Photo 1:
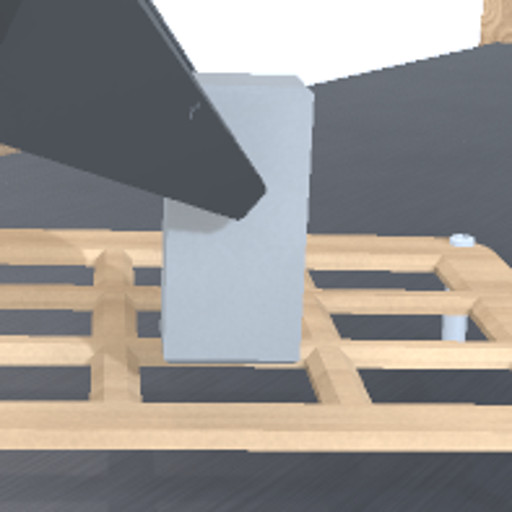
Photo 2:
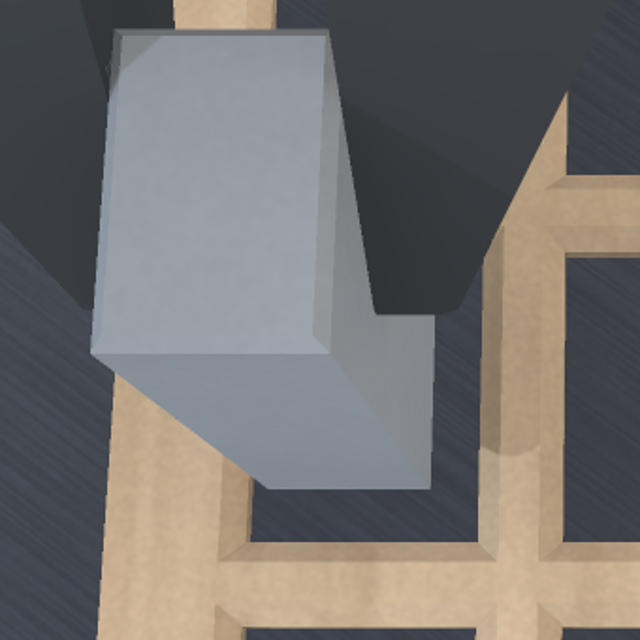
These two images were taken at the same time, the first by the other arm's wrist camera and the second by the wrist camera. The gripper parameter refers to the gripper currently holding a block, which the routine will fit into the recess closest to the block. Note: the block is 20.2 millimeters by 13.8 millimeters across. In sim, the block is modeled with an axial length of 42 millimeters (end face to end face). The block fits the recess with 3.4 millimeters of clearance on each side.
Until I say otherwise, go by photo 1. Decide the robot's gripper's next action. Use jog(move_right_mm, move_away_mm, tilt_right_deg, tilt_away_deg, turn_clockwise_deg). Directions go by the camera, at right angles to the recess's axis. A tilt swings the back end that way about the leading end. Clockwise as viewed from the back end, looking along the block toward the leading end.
jog(0.2, 0.0, 0, 0, 0)
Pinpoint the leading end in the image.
(227, 349)
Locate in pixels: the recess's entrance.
(228, 372)
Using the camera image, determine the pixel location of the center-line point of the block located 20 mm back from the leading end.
(232, 223)
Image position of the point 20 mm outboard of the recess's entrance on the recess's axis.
(234, 247)
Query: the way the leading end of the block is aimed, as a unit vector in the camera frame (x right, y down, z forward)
[-0.04, 0.96, 0.26]
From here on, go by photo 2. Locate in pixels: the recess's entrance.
(363, 390)
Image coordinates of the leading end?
(355, 376)
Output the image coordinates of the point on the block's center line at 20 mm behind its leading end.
(302, 302)
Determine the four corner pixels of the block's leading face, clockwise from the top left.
(290, 275), (428, 275), (422, 481), (281, 481)
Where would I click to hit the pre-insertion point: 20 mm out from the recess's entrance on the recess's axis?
(313, 322)
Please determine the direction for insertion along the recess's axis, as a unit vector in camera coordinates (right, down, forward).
[0.00, 0.18, 0.98]
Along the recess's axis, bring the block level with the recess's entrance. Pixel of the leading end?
(363, 388)
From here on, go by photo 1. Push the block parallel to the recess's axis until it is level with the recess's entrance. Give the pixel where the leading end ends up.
(226, 372)
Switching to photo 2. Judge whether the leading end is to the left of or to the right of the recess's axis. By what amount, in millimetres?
0.0 mm
